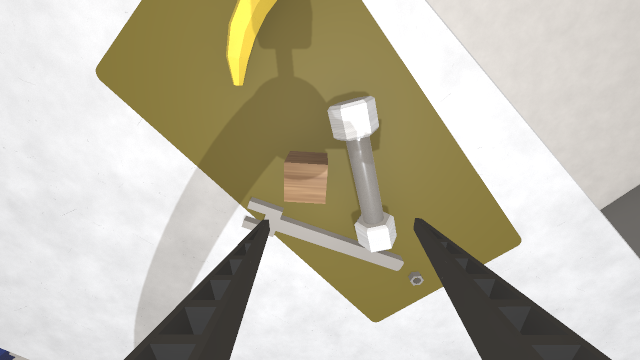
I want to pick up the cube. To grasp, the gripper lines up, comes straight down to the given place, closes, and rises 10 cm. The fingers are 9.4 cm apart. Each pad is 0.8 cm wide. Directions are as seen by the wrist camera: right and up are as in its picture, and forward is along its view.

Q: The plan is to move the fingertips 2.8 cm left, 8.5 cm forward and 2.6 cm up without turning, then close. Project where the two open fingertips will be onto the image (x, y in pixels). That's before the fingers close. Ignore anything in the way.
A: (260, 182) and (352, 181)

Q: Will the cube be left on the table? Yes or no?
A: No
